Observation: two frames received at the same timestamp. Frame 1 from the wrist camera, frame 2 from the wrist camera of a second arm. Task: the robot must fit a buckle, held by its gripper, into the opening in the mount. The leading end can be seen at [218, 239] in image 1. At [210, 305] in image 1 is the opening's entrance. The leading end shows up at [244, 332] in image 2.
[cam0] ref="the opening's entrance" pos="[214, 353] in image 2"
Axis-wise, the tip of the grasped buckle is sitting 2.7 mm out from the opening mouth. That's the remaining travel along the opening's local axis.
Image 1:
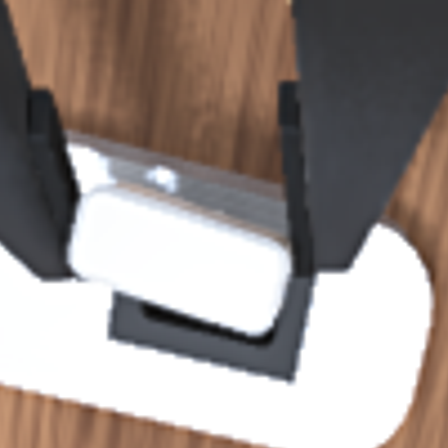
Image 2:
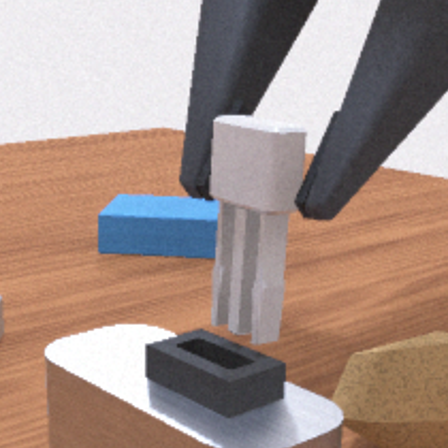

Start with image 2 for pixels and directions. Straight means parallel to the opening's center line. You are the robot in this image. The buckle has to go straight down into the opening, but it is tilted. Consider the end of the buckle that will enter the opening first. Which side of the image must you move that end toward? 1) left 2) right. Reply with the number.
2

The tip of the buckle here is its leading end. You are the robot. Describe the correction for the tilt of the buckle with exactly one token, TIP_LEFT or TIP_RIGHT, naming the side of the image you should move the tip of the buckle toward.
TIP_RIGHT

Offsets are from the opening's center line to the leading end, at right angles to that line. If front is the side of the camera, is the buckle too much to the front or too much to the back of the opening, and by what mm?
Too much to the back, 6.5 mm.

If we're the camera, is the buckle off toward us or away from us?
away from us

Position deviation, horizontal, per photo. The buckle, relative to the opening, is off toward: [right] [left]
Right

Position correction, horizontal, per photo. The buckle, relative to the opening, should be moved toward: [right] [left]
Left

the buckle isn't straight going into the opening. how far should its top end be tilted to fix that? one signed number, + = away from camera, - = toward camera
-2°

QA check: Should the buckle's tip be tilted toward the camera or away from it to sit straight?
The tip should be tilted 2° away from the camera.

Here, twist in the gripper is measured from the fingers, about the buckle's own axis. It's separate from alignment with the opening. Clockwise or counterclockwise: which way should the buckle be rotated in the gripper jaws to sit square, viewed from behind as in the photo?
Counterclockwise
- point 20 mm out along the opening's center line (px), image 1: [193, 327]
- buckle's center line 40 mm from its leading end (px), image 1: [185, 257]
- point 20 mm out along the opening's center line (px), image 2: [216, 265]
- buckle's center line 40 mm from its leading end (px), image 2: [257, 152]
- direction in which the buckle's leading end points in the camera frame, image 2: [-0.05, 0.95, 0.31]
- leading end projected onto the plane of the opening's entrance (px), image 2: [243, 343]
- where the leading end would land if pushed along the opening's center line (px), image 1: [220, 237]

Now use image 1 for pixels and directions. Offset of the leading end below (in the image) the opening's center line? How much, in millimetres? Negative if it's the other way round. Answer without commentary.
-9.0

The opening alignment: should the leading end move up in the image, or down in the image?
down

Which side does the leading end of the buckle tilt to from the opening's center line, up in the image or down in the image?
down

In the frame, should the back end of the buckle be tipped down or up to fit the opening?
down
